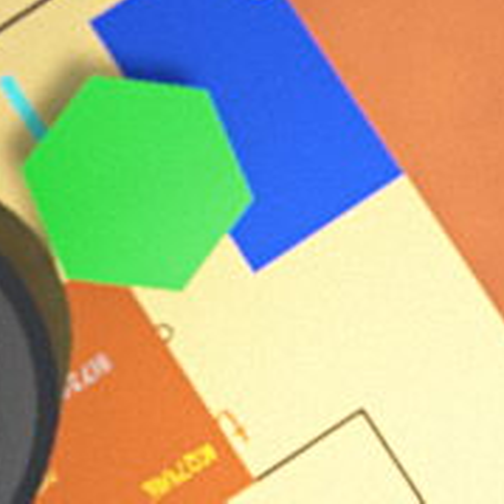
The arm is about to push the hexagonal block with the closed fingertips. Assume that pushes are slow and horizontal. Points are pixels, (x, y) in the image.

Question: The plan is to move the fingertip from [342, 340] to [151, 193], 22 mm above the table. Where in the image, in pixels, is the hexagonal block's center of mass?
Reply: [136, 182]

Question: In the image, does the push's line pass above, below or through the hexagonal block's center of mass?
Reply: Through it

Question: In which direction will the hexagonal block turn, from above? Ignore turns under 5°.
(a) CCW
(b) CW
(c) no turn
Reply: c
